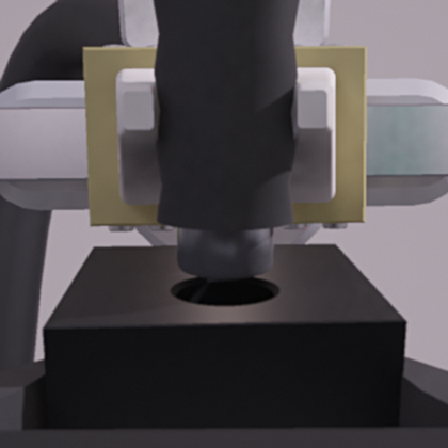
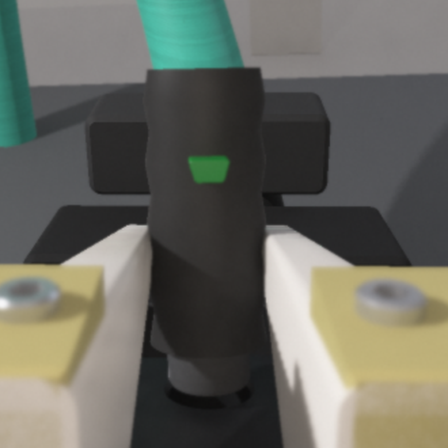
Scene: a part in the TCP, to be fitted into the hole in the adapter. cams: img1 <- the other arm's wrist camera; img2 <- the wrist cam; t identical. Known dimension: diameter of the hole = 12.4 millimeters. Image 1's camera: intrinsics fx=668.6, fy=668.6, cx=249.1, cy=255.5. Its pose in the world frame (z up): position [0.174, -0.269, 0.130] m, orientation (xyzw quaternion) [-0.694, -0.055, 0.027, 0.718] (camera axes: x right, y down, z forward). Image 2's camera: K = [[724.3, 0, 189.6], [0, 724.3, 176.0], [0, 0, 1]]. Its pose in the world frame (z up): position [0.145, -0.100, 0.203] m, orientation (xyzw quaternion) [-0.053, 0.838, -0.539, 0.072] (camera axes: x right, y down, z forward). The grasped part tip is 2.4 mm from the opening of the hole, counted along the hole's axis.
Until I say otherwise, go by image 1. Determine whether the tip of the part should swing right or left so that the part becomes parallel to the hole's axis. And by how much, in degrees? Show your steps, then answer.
Tip at (225, 266)
30 mm back along its center line: (226, 18)
If it were straight, that would be at (225, 18)
The difference has a component of 1.3 px right
At about 8.57 px/mm, that's 1.3 / 8.57 = 0.2 mm
Its tail end leans asin(0.2 / 30) = 0° that way
So: 0 degrees
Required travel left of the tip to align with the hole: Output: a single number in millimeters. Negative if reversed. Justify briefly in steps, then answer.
Tip at (225, 266), hole at (225, 289)
Gap along the axis ≈ 2.4 mm
Pushed straight in, it lands at (225, 284)
Its miss has a component of 0.0 px left
Scale that way ≈ 7.88 px/mm
Offset = 0.0 / 7.88 = 0.0 mm
So: 0.0
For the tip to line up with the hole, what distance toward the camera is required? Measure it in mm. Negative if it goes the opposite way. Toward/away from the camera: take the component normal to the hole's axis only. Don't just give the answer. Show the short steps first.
Image 1: tip at (225, 266), hole at (225, 289)
Image 2: tip at (209, 378), hole at (209, 388)
Let g be the gap along the axis, d the offset away from image 1's camera, and s the offset to the right in image 1
s ≈ 0.0 mm
In image 1 it looks 2.9 mm out along the axis: 0.96 g + 0.29 d = 2.9
In image 2 it looks 1.3 mm out along the axis: 0.91 g - 0.42 d = 1.3
Solving: g = 2.4 mm, d = 2.1 mm
So: 2.1
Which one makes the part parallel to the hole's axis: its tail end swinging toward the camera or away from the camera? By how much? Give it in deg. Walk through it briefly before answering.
If it were straight, the part would be seen about 75° from end-on
It's seen about 75° from end-on
Its tail end leans 75 - 75 = 0°
So: 0 degrees
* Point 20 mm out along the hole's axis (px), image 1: (225, 127)
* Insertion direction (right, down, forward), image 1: [-0.01, 0.97, 0.24]
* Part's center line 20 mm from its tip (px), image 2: (207, 247)
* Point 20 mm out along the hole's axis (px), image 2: (207, 260)
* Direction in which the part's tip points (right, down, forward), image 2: [0.02, 0.99, 0.15]
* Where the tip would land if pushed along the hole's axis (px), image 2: (209, 394)
